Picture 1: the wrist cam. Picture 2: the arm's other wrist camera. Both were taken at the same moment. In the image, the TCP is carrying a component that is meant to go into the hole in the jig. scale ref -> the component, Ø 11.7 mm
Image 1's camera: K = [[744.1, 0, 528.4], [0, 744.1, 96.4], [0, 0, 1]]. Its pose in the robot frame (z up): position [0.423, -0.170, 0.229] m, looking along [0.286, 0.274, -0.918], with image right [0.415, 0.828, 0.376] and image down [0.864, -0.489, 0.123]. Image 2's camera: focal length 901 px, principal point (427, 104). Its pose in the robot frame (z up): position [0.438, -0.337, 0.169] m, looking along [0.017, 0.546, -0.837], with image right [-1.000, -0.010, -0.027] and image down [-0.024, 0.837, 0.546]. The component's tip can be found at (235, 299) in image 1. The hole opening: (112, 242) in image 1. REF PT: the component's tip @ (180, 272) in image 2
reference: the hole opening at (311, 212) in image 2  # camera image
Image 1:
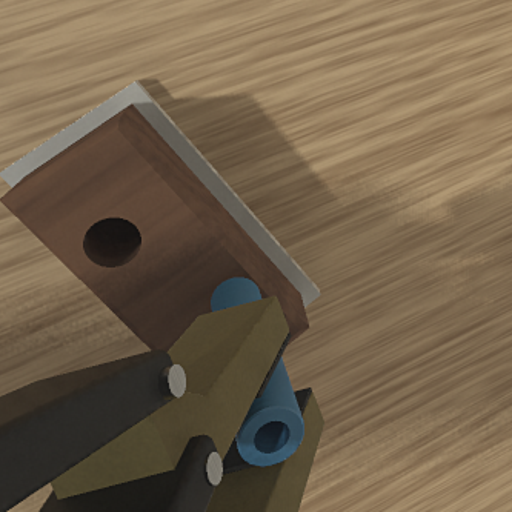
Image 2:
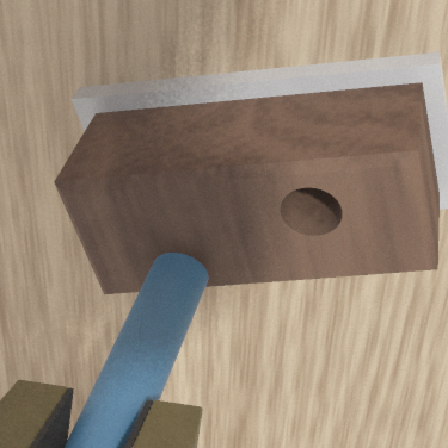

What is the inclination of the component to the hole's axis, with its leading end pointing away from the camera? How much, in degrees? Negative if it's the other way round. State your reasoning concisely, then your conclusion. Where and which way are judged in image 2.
If it were straight, the component would be seen about 46° from end-on
It's seen about 51° from end-on
Its rear end leans 51 - 46 = 5° away from the camera, so its leading end points towards the camera
So: -5
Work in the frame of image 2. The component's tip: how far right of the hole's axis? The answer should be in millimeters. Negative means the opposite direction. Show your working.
Leading end at (180, 272), hole at (311, 212)
Gap along the axis ≈ 1.7 mm
Pushed straight in, it lands at (182, 267)
Its miss has a component of 108.1 px left
Scale that way ≈ 4.97 px/mm
Offset = 108.1 / 4.97 = 21.8 mm
So: -21.8
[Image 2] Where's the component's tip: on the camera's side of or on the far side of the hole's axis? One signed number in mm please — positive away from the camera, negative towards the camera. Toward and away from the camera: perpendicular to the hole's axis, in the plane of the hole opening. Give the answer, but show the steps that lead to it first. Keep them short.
Image 2: leading end at (180, 272), hole at (311, 212)
Image 1: leading end at (235, 299), hole at (112, 242)
Let g be the gap along the axis, d the offset away from image 2's camera, and s the offset to the right in image 2
s ≈ -21.7 mm
In image 2 it looks 17.3 mm out along the axis: 0.65 g + 0.75 d + 0.07 s = 17.3
In image 1 it looks 5.0 mm out along the axis: 0.31 g - 0.54 d - 0.79 s = 5.0
Solving: g = 1.8 mm, d = 23.5 mm
So: 23.5
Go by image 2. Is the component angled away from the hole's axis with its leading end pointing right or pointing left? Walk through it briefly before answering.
Leading end at (180, 272)
30 mm back along its center line: (126, 394)
If it were straight, that would be at (137, 389)
The difference has a component of 10.1 px left
At about 5.7 px/mm, that's 10.1 / 5.7 = 1.8 mm
Its rear end leans asin(1.8 / 30) = 3° that way, so its leading end points right
So: Right
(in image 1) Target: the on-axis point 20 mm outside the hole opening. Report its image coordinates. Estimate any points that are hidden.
(99, 270)
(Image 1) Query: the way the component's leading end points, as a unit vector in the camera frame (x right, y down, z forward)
[-0.45, -0.16, 0.88]
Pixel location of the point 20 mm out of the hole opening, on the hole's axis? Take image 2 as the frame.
(296, 283)
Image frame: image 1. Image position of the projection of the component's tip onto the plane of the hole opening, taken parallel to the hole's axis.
(235, 296)
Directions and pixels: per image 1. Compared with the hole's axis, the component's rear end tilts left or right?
Right
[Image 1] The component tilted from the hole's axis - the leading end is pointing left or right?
Left
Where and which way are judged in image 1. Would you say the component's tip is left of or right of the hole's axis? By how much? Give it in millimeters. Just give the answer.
Right, 29.8 mm
